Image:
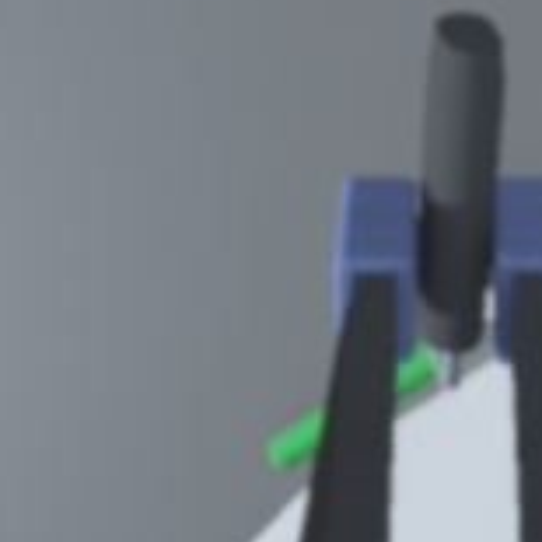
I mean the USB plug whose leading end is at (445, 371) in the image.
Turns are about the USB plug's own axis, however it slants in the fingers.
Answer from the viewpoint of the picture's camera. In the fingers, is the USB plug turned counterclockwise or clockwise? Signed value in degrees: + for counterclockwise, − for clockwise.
15.0
